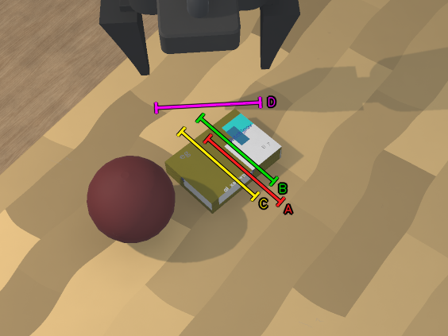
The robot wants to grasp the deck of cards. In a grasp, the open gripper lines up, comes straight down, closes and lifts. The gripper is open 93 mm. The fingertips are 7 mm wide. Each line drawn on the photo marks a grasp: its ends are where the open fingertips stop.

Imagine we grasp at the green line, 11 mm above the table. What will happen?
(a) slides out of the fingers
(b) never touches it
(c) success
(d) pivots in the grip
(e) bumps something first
c
